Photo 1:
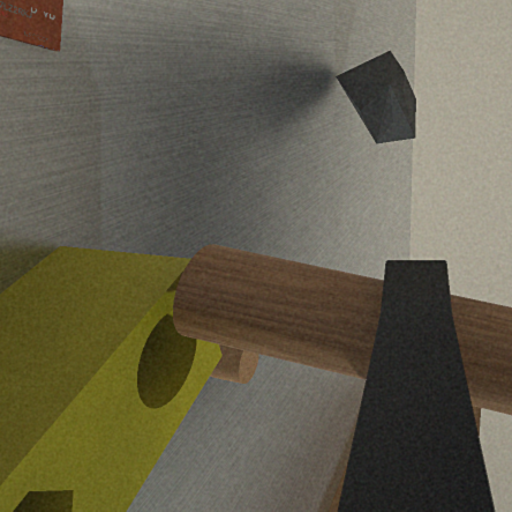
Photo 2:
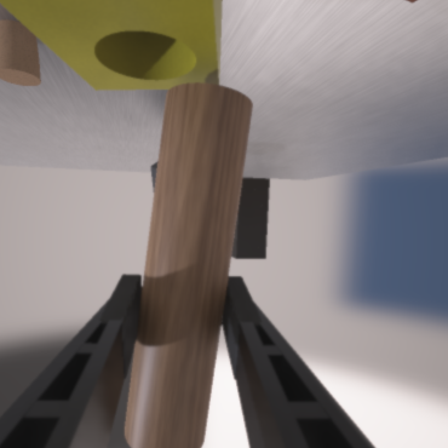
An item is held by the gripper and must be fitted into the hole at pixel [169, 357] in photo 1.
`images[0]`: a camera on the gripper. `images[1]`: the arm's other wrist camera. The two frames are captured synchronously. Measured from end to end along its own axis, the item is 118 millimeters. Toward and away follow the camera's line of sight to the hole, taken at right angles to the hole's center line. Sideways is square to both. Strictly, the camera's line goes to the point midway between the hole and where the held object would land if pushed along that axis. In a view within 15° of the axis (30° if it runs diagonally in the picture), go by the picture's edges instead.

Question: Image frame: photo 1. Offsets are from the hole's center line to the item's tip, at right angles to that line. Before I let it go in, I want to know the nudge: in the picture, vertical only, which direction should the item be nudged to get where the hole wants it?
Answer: Down

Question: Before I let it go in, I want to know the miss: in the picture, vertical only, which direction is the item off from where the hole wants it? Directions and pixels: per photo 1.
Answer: Up

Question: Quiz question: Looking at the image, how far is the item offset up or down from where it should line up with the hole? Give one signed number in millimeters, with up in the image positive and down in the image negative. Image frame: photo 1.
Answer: +21.7 mm

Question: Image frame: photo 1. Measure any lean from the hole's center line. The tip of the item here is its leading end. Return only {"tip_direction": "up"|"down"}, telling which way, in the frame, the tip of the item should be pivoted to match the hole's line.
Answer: {"tip_direction": "down"}

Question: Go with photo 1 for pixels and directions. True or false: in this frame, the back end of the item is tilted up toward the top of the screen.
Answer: False

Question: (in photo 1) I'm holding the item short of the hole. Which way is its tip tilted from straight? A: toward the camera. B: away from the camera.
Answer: A

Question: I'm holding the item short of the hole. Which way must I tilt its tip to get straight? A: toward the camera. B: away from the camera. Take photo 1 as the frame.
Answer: B

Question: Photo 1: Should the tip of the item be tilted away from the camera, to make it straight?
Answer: Yes
